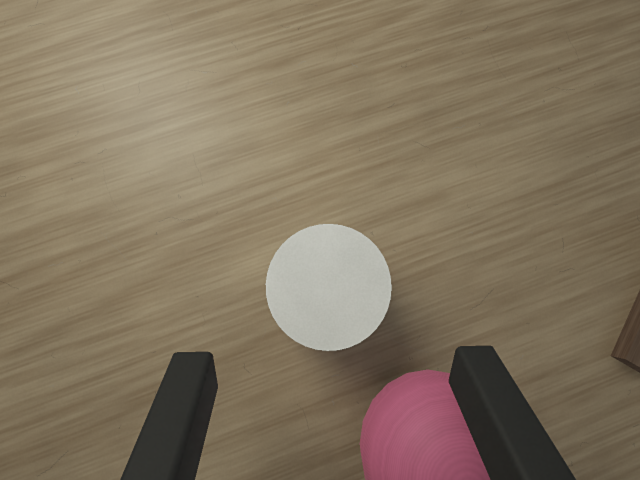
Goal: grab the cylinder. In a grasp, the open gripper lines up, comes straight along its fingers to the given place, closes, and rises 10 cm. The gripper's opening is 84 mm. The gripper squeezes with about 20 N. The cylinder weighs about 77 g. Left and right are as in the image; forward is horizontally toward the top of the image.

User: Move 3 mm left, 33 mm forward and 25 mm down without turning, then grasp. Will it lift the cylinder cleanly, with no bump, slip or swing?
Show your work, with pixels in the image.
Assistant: Open fingertips: (226, 279) and (419, 276)
Their height above the table: 30 mm
Way in: clear.
The fingers overlap it by 23 mm from their tips.
Width at the pads: 49 mm
Once gripped, the pads press on it head-on.
Weight: about 77 g
Center of mass: (326, 286)
The pads can hold that.
Answer: Yes.

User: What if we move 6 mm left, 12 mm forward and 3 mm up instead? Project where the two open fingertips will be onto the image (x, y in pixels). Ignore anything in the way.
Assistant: (199, 336) and (436, 331)
